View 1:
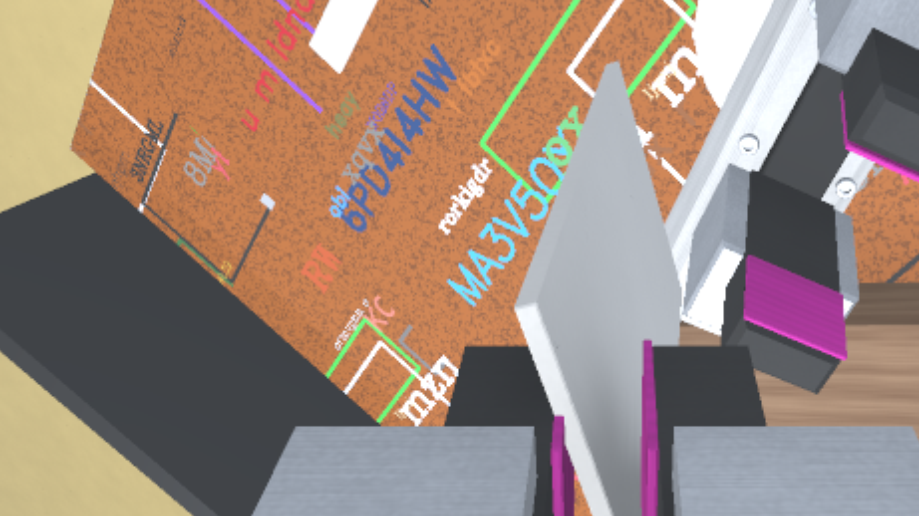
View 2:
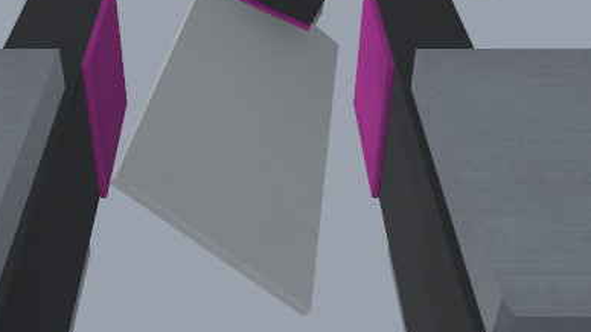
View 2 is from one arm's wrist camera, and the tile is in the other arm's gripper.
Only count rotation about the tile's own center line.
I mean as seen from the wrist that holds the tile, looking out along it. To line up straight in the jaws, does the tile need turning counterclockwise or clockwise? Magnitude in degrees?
16 deg clockwise
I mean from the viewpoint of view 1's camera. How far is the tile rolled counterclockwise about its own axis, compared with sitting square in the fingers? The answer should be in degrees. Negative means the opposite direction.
16
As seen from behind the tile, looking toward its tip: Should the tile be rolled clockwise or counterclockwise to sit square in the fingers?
Clockwise
